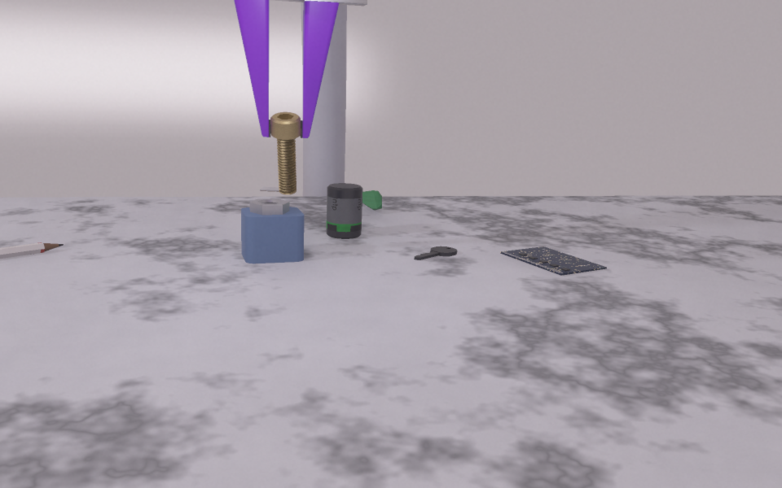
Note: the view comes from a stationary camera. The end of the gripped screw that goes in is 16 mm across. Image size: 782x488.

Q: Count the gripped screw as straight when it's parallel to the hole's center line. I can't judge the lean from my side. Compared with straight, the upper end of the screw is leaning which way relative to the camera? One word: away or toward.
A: toward
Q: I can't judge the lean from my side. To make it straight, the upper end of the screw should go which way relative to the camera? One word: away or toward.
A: away
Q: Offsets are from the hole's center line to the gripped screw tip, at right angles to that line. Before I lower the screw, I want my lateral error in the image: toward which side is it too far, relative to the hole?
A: The right.
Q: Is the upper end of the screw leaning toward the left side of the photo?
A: Yes
